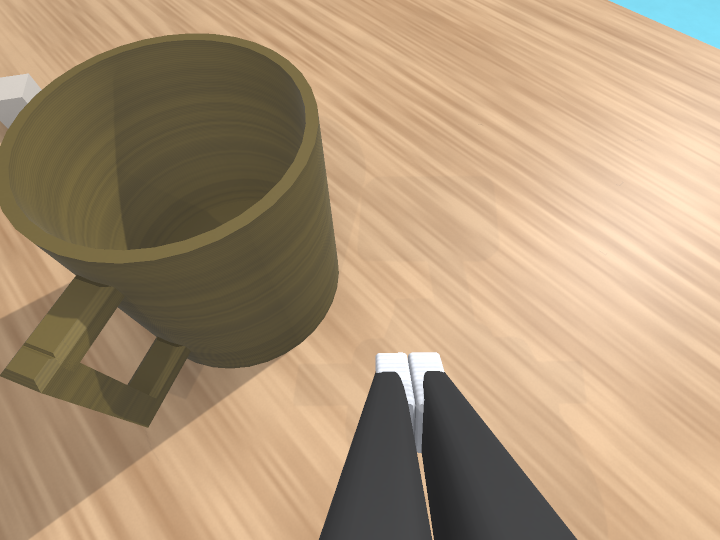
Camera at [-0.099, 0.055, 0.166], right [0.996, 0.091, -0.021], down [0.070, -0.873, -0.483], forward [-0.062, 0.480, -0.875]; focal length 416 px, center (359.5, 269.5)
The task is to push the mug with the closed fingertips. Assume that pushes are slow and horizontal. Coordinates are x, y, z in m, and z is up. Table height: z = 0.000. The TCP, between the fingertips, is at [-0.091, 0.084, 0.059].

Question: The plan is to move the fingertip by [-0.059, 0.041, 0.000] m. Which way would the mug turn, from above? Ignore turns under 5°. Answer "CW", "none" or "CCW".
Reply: none

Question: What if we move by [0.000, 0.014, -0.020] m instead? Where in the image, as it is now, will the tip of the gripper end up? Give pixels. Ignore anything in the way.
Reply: [403, 349]

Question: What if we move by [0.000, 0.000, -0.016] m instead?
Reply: [402, 390]
